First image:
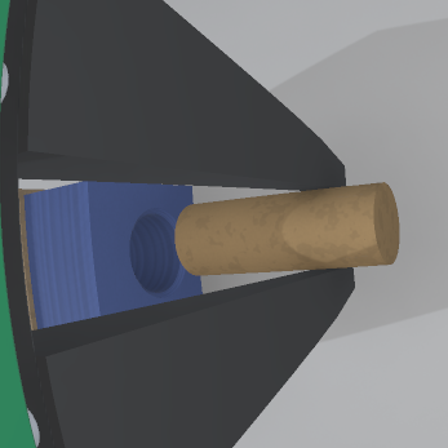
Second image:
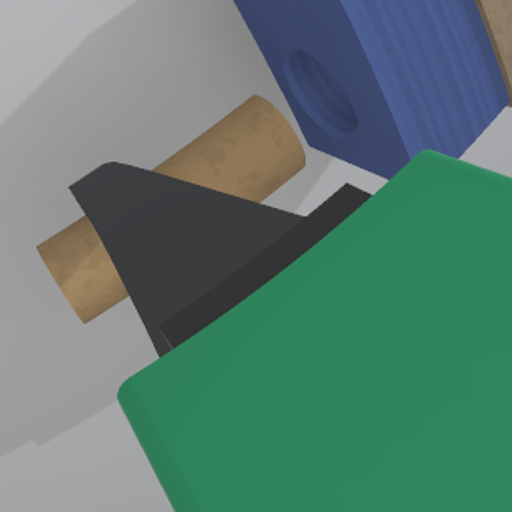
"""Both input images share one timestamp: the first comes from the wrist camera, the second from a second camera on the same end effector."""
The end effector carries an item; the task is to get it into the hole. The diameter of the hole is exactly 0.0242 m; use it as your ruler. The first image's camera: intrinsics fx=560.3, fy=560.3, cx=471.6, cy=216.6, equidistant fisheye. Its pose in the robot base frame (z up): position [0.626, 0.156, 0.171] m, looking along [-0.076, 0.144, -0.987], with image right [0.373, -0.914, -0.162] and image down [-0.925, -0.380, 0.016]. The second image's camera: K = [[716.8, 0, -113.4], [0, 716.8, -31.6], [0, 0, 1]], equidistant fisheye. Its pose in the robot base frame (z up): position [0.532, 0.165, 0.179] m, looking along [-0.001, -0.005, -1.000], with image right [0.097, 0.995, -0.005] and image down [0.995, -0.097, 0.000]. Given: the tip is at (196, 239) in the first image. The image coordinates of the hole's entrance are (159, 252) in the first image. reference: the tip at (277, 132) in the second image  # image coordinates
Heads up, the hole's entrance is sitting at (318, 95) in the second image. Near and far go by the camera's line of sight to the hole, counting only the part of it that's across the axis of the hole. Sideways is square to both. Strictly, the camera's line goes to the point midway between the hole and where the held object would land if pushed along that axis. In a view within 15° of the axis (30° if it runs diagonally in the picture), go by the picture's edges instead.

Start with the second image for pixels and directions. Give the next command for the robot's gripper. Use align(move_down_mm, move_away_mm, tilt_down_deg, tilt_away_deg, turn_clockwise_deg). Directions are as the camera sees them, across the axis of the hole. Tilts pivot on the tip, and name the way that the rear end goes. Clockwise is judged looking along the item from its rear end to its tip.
align(-0.3, -5.2, 1, 0, 0)
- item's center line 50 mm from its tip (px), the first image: (347, 226)
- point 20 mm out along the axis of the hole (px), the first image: (210, 247)
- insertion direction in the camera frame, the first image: [-0.98, 0.10, 0.16]
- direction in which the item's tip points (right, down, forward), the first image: [-0.98, 0.08, 0.16]
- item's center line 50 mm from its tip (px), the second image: (102, 258)
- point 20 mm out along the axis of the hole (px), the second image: (255, 148)
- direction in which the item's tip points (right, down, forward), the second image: [0.84, -0.54, -0.01]
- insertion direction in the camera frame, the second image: [0.83, -0.55, 0.00]
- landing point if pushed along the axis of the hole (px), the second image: (313, 101)
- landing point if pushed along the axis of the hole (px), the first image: (167, 243)
